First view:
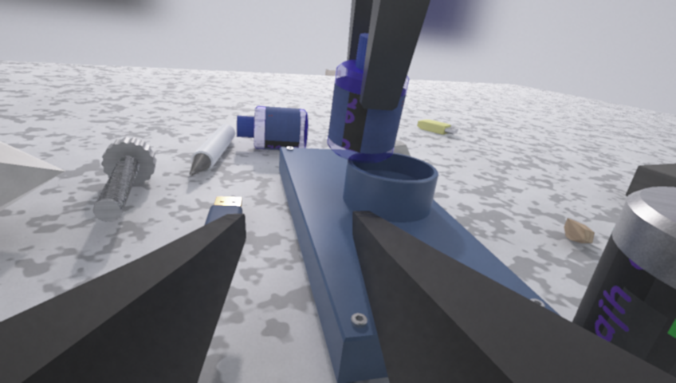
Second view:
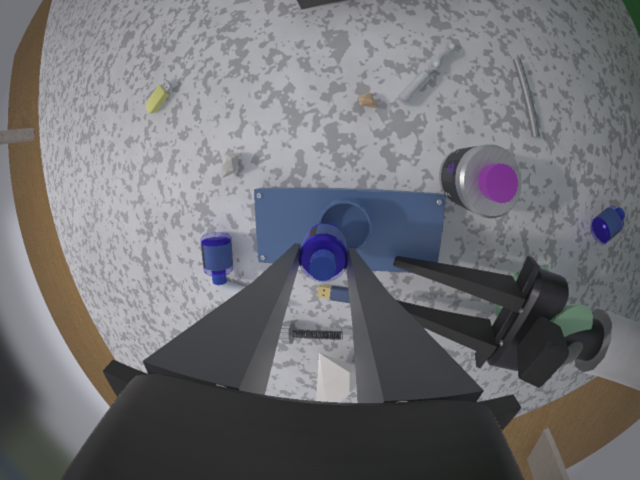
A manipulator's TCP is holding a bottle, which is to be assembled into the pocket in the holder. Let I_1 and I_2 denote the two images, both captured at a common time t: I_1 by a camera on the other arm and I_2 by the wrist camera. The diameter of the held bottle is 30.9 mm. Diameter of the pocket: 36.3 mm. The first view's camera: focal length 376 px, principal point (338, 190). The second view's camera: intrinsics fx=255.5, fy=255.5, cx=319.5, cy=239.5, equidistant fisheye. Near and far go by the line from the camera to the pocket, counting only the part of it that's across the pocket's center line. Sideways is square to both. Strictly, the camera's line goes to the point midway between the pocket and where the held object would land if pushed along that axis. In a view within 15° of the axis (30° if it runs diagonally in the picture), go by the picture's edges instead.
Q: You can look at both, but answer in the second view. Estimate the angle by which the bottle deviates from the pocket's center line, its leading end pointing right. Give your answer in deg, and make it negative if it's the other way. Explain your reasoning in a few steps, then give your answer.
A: Leading end at (324, 242)
30 mm back along its center line: (323, 256)
If it were straight, that would be at (316, 256)
The difference has a component of 6.5 px right
At about 1.57 px/mm, that's 6.5 / 1.57 = 4.1 mm
Its tail end leans asin(4.1 / 30) = 8° that way, so its leading end points left
Final answer: -8
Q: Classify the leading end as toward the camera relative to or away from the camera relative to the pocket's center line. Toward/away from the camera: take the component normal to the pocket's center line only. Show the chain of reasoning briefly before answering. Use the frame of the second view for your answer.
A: The second view: leading end at (324, 242), pocket at (344, 227)
The first view: leading end at (359, 149), pocket at (392, 164)
Let g be the gap along the axis, d the offset away from the second view's camera, and s the offset to the right in the second view
s ≈ -8.1 mm
In the second view it looks 15.6 mm out along the axis: 0.26 g + 0.96 d + 0.08 s = 15.6
In the first view it looks 4.5 mm out along the axis: 0.95 g - 0.3 s = 4.5
Solving: g = 2.2 mm, d = 16.3 mm
Final answer: away
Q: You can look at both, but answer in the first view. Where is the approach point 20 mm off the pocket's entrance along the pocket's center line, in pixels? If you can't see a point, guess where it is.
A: (400, 120)
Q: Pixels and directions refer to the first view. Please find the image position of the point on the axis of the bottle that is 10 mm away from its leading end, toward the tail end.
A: (363, 129)
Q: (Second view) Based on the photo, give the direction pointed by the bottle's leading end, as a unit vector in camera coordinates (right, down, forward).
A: [0.04, -0.30, 0.95]
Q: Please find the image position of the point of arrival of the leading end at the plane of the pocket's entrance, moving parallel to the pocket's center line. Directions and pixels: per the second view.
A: (325, 241)
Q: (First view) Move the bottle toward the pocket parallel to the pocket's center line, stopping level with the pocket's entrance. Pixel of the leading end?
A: (358, 153)
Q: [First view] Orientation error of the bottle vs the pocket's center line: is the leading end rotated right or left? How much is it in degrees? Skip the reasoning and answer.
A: left, 2°
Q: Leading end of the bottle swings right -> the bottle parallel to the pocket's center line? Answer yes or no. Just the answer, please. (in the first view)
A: yes
